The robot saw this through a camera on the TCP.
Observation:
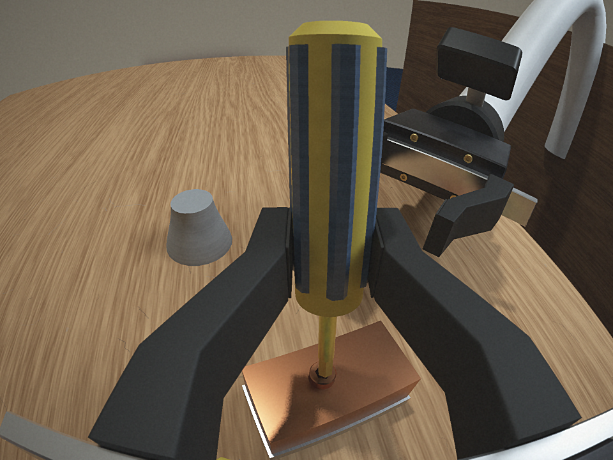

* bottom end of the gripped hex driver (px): (325, 372)
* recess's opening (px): (323, 372)
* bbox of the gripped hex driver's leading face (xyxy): [318, 366, 331, 377]
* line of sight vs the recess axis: 27 degrees
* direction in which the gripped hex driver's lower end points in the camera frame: [0.01, 0.87, 0.49]
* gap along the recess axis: 3 mm
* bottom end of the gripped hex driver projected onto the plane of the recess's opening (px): (324, 375)

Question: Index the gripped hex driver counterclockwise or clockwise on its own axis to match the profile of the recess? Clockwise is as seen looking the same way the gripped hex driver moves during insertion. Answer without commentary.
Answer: counterclockwise

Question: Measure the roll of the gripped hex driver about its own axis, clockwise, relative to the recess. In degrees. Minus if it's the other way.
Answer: 24

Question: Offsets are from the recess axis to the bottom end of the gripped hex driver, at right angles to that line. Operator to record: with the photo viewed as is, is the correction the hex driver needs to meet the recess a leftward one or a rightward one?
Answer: Leftward

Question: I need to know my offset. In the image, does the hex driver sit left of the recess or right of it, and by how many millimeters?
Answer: Right of it, 1 mm

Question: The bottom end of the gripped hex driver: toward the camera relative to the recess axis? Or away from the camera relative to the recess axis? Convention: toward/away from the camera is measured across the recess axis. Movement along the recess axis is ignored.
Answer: toward

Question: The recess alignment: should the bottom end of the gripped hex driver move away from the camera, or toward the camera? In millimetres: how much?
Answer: away, 1 mm

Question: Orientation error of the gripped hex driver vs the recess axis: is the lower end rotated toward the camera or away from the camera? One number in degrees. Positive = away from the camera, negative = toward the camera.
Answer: -8

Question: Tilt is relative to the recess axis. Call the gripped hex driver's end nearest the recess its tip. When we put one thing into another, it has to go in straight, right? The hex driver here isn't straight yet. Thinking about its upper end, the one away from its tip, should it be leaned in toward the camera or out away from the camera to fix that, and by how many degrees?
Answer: In toward the camera, 8 degrees.
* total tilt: 10 degrees
